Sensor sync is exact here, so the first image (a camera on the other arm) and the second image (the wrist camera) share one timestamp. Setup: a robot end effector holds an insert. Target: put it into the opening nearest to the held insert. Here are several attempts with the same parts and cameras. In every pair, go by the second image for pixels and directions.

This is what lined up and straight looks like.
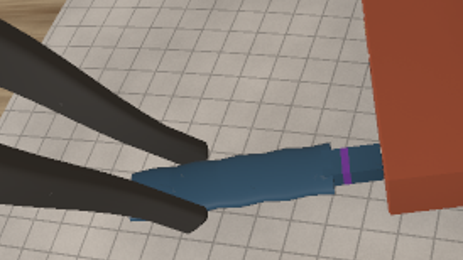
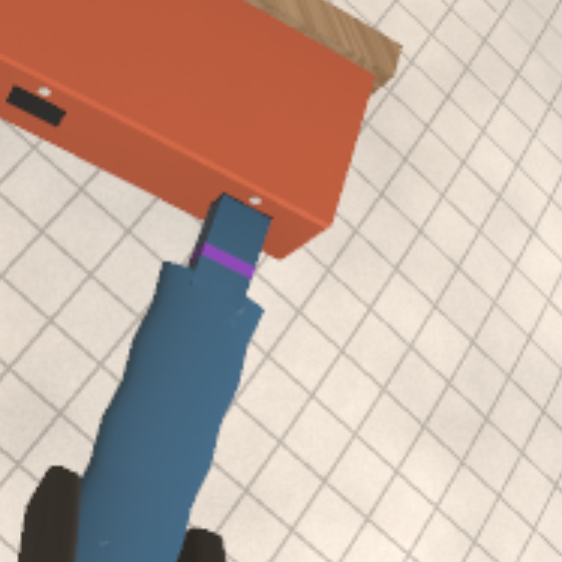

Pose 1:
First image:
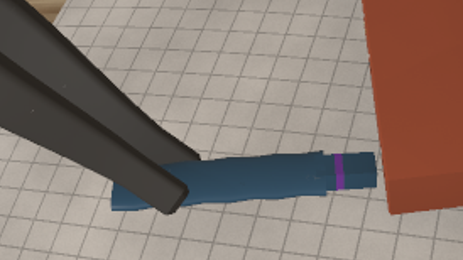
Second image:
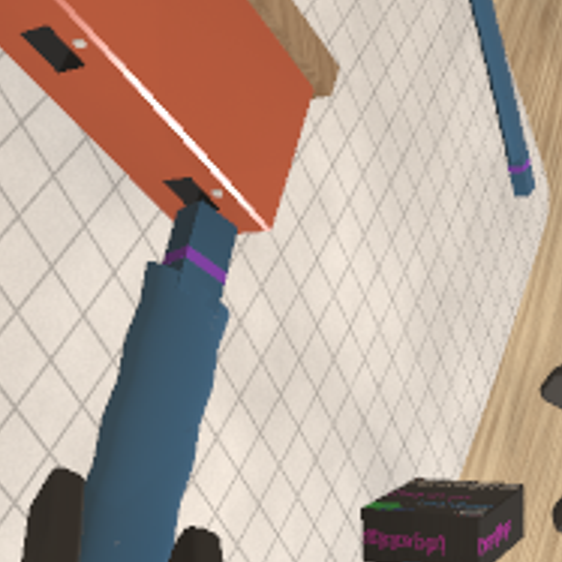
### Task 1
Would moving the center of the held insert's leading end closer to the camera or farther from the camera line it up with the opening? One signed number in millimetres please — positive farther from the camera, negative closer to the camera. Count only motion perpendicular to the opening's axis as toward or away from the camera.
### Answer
-1.7

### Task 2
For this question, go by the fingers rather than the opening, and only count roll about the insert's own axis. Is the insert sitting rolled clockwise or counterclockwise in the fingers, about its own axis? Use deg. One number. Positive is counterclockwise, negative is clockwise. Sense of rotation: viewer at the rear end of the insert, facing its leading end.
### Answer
-19.3

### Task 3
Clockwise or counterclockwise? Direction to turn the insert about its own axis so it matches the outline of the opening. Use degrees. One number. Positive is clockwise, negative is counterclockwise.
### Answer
12.5

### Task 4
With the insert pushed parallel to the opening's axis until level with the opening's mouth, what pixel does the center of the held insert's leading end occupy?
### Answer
[211, 207]

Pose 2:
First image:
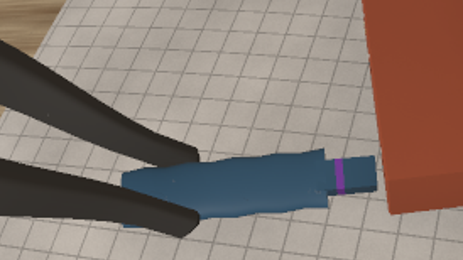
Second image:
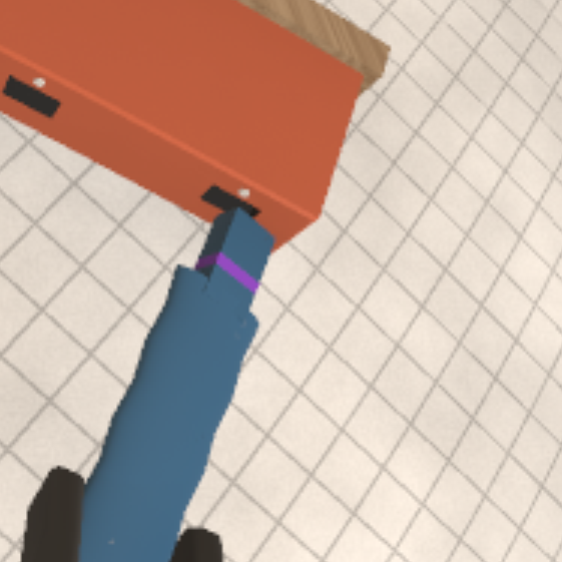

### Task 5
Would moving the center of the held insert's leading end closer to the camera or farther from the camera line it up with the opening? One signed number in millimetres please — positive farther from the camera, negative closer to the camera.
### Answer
-1.3

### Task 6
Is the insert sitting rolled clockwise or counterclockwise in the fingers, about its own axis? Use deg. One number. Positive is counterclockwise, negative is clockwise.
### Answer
-16.3

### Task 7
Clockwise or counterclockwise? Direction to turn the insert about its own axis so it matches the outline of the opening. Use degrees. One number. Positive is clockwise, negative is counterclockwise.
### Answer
-16.2

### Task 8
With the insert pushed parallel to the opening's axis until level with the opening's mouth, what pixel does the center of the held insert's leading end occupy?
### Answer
[250, 215]
